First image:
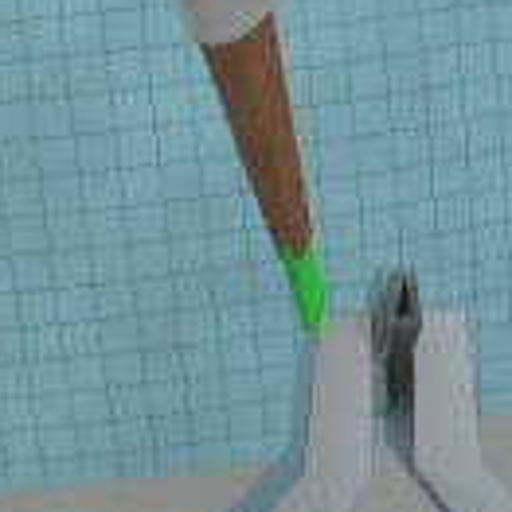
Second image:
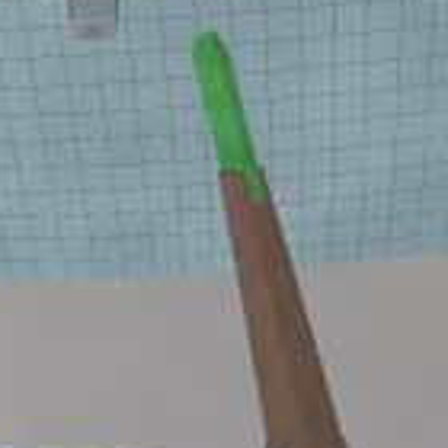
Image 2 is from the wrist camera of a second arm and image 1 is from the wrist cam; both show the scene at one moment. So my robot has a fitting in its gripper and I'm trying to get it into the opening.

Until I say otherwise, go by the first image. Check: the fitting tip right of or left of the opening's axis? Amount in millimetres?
9 mm left
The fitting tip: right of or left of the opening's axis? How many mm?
9 mm left
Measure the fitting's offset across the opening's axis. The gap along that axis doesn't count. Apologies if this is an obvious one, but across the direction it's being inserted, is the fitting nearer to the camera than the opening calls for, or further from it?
nearer
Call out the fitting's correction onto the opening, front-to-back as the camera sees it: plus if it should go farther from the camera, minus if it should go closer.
+7 mm
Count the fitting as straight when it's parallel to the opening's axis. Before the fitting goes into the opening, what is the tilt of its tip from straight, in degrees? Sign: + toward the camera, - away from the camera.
+7°
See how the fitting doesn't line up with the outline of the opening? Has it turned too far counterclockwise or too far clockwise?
clockwise
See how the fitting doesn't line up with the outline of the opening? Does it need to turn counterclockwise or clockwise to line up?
counterclockwise
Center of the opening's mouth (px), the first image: x=399, y=294
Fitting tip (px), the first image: x=316, y=323
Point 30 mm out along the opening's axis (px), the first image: x=441, y=145
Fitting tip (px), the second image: x=204, y=33
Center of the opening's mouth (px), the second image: x=93, y=32
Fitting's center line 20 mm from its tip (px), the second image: x=253, y=224
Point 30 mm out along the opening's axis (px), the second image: x=95, y=325
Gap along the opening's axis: 1 mm
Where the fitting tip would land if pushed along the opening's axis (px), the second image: x=203, y=21
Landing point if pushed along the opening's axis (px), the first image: x=315, y=328
